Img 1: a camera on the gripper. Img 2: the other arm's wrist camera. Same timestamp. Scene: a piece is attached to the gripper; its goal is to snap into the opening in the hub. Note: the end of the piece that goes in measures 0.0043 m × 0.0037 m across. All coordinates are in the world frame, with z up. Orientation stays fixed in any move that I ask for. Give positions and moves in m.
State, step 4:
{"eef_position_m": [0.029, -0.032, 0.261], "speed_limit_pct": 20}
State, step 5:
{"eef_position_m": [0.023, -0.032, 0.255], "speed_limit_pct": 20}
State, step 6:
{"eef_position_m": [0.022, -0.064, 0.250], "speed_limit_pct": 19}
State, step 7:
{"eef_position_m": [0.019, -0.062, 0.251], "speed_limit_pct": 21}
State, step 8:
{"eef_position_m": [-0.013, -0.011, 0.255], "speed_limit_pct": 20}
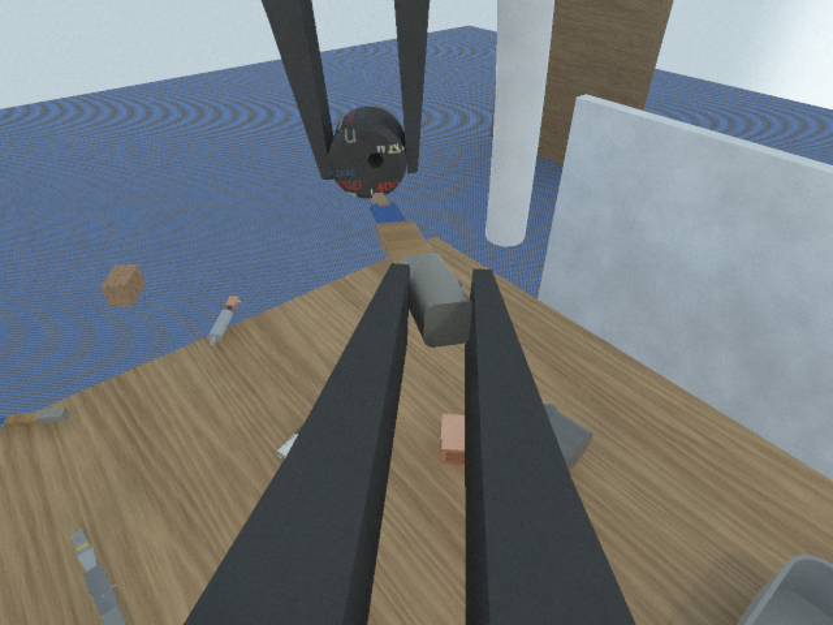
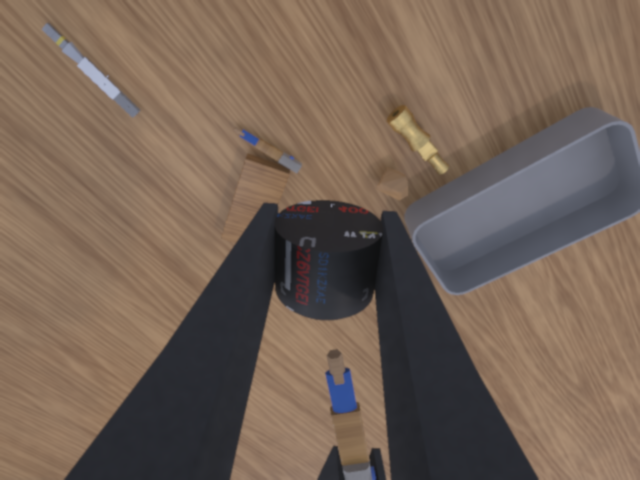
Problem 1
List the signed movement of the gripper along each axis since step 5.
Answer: [-0.036, 0.021, 0.000]
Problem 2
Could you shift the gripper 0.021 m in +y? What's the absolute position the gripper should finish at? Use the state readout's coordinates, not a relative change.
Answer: [-0.013, 0.010, 0.255]
